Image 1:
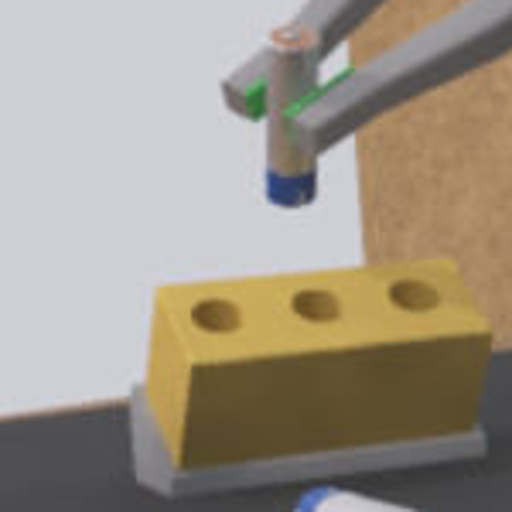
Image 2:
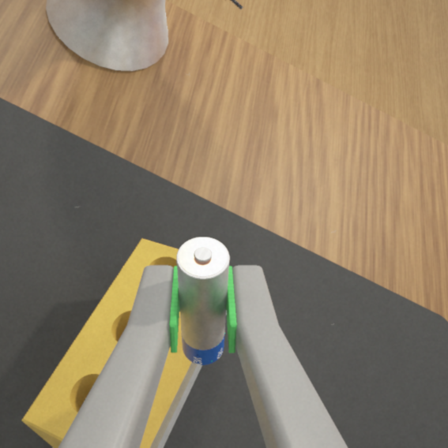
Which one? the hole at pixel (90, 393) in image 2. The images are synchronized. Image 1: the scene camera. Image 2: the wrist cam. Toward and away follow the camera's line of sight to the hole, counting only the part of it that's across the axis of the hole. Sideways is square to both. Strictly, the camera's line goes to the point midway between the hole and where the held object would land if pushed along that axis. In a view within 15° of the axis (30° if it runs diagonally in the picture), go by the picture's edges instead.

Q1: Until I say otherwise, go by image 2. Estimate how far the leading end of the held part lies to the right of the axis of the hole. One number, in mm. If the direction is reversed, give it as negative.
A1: +41.6
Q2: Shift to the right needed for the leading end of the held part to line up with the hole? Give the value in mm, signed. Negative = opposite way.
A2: -41.6
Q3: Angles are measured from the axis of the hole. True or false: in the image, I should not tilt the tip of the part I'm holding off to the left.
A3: True
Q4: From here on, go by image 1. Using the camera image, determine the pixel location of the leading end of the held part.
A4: (290, 195)
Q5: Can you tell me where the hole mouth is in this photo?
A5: (414, 296)
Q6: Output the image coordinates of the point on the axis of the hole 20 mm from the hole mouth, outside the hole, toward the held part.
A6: (425, 239)
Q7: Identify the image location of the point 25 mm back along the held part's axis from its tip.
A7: (291, 118)
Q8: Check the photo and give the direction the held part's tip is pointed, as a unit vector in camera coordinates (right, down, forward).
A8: [-0.10, 0.83, 0.56]
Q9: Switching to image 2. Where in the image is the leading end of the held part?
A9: (203, 346)
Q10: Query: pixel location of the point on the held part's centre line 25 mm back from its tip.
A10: (203, 306)
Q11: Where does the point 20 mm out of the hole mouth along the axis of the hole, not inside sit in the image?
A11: (71, 369)
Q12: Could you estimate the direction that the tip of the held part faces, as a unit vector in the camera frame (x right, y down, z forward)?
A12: [0.00, 0.68, 0.73]
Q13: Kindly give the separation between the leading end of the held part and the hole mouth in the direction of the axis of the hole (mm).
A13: 12.2
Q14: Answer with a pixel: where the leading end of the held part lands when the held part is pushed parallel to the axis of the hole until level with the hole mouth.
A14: (207, 361)
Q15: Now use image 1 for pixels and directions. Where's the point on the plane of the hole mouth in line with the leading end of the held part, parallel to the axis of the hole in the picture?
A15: (285, 230)
